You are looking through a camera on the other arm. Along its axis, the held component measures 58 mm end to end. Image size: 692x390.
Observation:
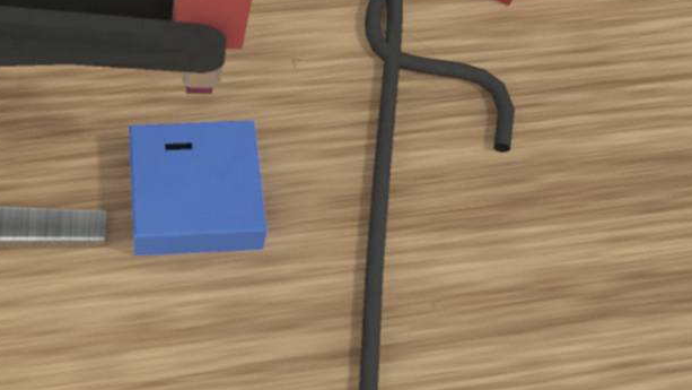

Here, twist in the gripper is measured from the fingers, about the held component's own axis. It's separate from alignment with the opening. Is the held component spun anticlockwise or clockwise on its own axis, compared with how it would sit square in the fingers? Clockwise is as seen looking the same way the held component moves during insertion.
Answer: Anticlockwise
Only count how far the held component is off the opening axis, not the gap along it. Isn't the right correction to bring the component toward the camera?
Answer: No
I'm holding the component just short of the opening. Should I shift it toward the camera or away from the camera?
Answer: I should shift it away from the camera.
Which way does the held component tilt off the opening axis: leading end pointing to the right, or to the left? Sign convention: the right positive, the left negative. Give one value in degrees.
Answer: -3
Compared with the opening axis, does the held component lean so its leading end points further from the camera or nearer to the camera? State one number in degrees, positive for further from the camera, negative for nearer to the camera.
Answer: -3
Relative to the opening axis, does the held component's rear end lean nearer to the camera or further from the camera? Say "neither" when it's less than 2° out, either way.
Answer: Further
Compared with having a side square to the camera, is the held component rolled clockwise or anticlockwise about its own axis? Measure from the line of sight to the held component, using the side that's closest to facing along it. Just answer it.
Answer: Anticlockwise
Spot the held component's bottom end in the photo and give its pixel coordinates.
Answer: [198, 91]
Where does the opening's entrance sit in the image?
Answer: [178, 146]
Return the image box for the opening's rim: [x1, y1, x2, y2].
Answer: [164, 142, 192, 150]
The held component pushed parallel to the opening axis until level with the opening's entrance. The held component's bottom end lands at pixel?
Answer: [195, 151]
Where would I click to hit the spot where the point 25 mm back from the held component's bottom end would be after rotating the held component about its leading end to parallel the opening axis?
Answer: [202, 23]
